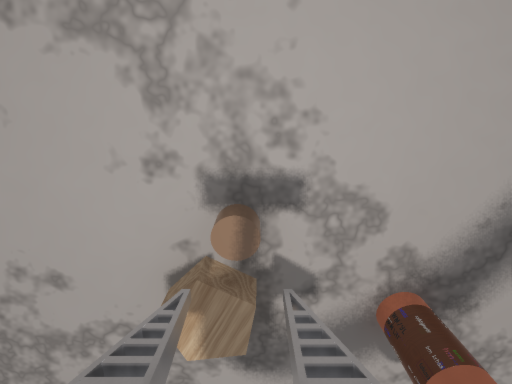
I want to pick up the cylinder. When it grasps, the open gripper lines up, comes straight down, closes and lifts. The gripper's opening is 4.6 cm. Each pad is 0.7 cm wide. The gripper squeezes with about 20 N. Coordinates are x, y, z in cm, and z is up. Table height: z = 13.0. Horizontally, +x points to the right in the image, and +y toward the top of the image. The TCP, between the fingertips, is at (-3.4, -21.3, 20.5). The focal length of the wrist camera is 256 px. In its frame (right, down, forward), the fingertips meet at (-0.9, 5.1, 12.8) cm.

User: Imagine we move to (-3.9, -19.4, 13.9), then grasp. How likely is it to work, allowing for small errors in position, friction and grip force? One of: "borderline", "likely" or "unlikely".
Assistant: borderline
